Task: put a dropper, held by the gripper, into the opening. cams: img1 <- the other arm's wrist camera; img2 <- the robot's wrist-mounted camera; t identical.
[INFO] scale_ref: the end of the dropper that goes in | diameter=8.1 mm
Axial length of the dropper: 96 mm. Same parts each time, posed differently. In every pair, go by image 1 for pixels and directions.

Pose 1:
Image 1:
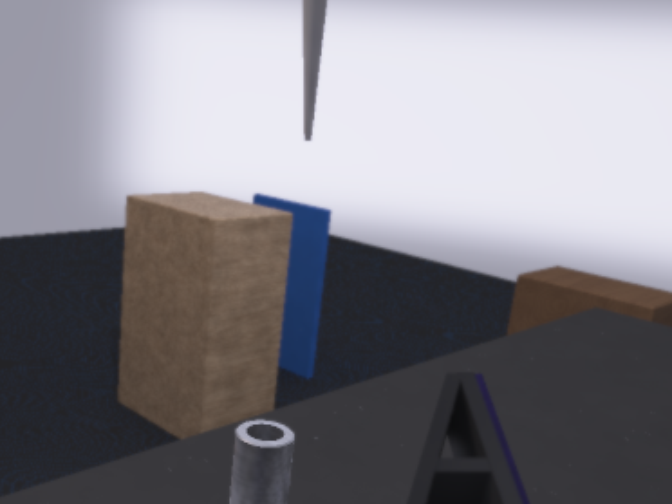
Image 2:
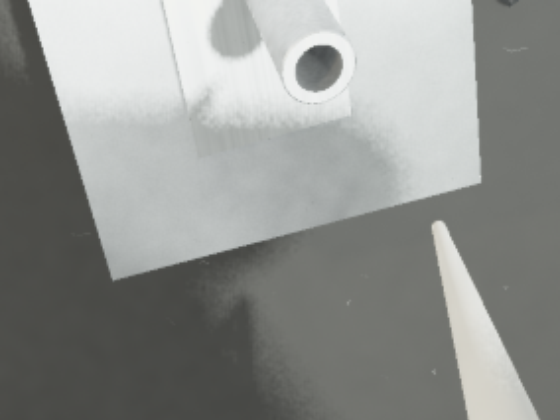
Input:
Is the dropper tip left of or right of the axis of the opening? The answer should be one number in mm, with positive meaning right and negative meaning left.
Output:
3.0
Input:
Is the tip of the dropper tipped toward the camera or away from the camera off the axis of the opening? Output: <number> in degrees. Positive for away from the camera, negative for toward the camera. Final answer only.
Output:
5.1
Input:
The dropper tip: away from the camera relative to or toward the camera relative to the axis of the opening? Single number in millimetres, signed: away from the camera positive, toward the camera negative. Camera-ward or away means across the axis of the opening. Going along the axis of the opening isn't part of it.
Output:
2.8
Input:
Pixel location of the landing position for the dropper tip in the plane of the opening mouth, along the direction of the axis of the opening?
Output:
(278, 428)

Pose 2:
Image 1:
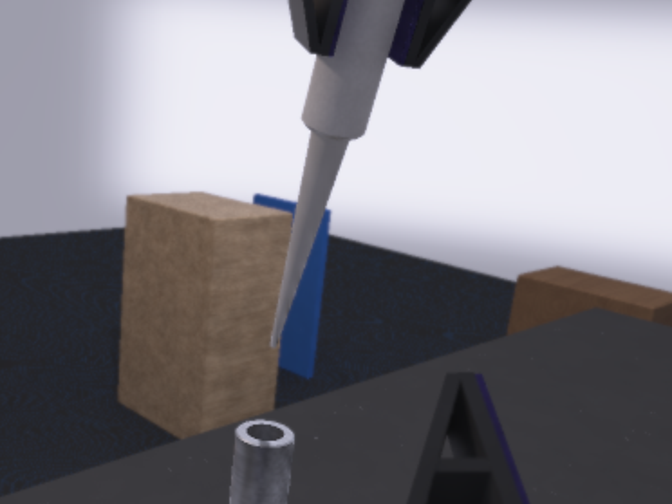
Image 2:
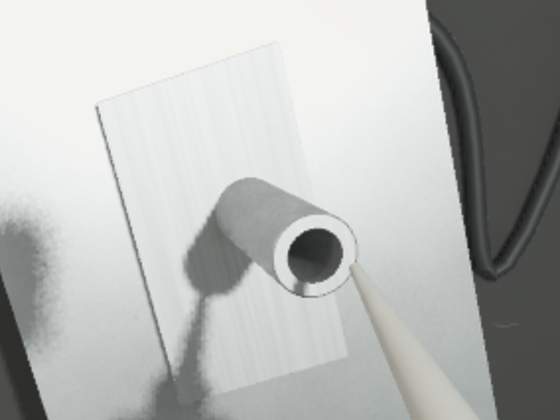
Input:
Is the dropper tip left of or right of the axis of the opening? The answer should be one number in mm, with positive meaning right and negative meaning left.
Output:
-0.1
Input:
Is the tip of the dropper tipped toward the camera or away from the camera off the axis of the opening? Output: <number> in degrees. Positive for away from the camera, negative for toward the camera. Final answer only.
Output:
15.2
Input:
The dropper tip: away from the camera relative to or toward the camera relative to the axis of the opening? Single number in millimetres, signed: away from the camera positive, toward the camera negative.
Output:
1.8
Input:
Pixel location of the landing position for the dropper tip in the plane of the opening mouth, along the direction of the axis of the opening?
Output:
(265, 429)

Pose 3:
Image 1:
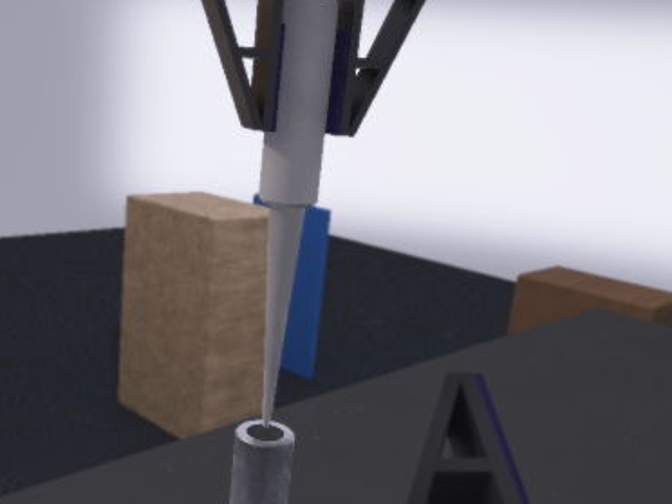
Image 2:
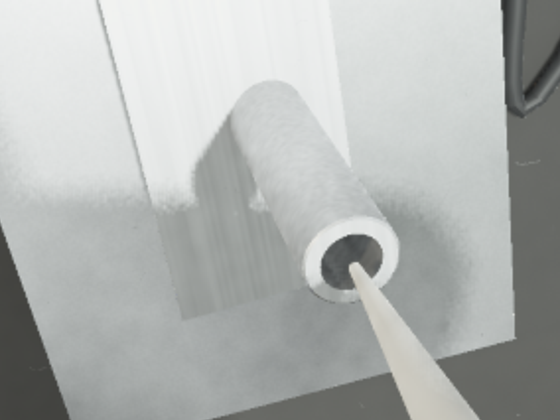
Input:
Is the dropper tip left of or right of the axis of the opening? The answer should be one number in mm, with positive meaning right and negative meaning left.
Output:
0.0
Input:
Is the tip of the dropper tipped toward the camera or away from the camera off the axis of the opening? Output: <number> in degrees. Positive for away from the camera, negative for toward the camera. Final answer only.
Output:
0.0
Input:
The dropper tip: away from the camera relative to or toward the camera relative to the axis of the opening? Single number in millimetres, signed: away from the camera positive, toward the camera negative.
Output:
0.0
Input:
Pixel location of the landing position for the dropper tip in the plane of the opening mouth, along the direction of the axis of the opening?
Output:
(265, 432)
